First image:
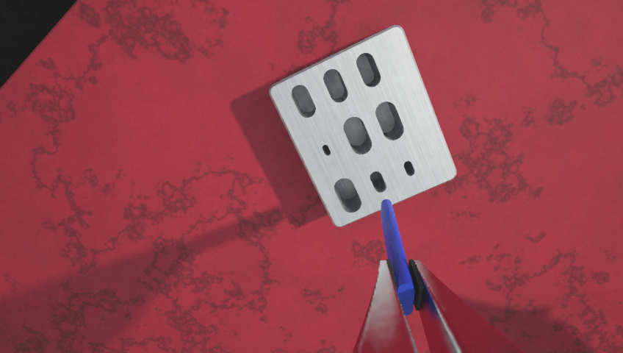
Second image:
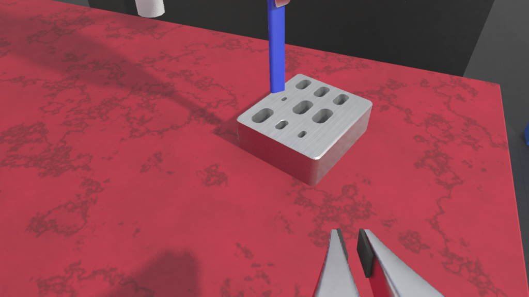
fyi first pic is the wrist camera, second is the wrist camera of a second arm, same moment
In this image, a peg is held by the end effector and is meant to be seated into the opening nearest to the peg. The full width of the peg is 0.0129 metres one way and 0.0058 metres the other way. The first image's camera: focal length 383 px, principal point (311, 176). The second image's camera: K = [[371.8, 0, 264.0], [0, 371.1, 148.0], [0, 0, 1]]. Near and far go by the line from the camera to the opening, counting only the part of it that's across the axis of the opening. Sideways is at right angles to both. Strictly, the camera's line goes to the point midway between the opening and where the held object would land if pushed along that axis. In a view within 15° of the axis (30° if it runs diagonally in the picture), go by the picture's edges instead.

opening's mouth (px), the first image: (378, 182)
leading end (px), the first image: (386, 210)
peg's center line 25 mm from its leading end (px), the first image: (390, 228)
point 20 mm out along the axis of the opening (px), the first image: (383, 192)
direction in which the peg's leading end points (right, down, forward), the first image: [0.11, -0.28, 0.95]
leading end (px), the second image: (277, 90)
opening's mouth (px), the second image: (281, 124)
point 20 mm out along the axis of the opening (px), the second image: (282, 105)
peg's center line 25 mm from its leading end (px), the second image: (277, 61)
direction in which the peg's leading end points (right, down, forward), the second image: [0.04, 0.81, 0.59]
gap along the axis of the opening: 35.9 mm
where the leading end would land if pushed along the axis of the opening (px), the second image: (276, 125)
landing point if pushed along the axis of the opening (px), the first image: (375, 189)
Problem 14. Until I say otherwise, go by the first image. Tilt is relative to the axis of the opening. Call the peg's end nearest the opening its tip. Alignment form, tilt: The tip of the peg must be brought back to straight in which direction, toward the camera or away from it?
The tip must be brought back 3° toward the camera.
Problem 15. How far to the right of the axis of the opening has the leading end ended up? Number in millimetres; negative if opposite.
-3.5
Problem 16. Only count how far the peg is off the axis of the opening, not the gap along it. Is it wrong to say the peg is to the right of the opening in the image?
Yes
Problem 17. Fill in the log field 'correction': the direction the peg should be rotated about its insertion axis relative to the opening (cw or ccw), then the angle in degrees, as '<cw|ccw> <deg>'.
ccw 25
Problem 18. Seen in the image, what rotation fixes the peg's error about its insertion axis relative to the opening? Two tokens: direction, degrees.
anticlockwise 25
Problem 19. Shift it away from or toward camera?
Toward
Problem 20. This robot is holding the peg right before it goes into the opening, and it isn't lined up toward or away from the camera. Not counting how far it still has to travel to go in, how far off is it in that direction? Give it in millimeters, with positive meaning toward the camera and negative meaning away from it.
-3.7 mm
